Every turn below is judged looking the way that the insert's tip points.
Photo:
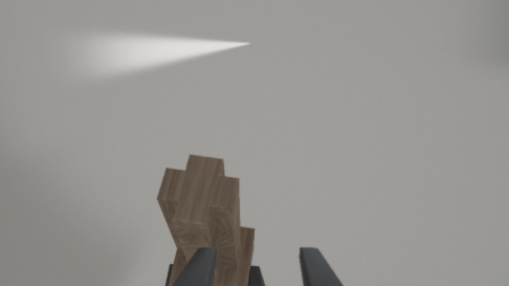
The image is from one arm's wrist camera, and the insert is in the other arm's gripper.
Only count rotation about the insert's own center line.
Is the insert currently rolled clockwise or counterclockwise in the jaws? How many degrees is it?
counterclockwise, 8 degrees

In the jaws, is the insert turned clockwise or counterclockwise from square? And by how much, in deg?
counterclockwise, 8 degrees
